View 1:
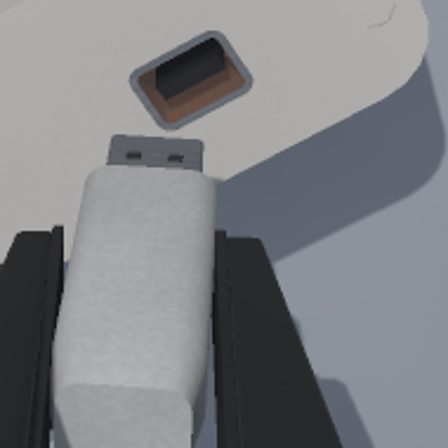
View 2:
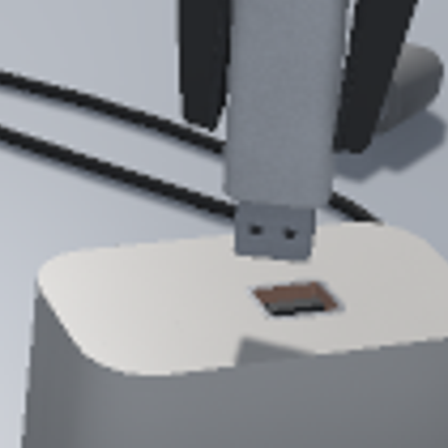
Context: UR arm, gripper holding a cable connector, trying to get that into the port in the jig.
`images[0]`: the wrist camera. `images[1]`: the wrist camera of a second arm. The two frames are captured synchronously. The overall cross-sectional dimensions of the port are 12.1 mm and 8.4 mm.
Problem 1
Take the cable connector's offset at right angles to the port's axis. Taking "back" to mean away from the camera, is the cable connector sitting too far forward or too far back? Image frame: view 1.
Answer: too far back

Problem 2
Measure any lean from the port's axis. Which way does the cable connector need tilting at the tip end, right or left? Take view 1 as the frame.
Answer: Left

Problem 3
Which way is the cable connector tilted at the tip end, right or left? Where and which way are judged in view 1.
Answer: Right

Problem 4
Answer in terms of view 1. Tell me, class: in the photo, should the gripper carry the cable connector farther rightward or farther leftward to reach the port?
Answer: It should carry it farther rightward.

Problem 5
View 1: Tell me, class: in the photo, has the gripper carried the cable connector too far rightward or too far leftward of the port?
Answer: It has carried it too far leftward.

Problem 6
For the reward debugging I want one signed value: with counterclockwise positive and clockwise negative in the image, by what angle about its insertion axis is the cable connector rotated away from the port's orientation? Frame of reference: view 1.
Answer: -33°

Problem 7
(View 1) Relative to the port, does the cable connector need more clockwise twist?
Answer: No.

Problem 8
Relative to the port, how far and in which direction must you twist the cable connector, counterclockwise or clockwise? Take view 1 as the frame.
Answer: Twist it 33° counterclockwise.
